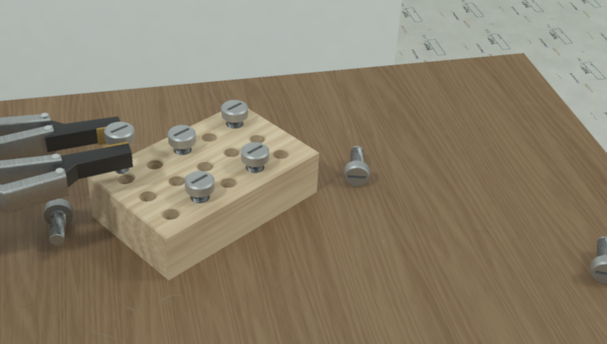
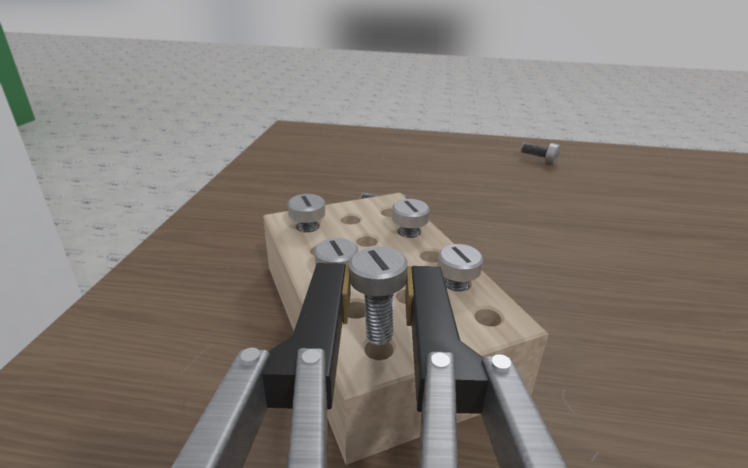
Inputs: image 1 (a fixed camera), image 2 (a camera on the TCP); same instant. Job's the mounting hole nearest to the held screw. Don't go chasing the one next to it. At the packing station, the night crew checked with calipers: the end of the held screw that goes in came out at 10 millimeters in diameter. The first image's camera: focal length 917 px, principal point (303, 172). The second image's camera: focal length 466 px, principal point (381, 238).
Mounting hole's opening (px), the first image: (125, 178)
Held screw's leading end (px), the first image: (122, 170)
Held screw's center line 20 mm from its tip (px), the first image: (120, 144)
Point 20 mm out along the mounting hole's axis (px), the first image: (123, 153)
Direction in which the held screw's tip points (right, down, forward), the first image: [-0.06, 0.82, 0.57]
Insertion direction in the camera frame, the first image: [-0.04, 0.79, 0.61]
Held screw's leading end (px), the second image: (379, 336)
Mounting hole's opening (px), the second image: (379, 347)
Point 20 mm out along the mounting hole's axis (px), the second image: (380, 304)
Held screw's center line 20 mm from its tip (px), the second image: (378, 290)
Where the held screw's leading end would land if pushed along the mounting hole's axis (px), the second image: (379, 350)
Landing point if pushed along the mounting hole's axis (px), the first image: (122, 178)
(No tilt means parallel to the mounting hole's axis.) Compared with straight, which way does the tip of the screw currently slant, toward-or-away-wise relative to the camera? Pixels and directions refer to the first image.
Toward the camera
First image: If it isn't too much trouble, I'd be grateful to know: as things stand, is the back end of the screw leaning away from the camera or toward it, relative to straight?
Away
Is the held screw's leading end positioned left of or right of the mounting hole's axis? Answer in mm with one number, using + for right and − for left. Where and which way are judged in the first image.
-2
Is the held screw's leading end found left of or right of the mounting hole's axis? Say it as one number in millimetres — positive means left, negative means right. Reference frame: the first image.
2
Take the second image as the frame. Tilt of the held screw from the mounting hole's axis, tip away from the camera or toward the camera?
Toward
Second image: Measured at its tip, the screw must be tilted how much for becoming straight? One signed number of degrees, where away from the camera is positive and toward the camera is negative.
+2°
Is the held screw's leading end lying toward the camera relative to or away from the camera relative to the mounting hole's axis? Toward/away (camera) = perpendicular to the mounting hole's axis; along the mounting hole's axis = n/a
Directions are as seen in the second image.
Toward
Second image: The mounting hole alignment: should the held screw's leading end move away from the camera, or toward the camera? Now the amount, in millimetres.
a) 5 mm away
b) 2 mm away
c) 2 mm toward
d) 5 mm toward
b
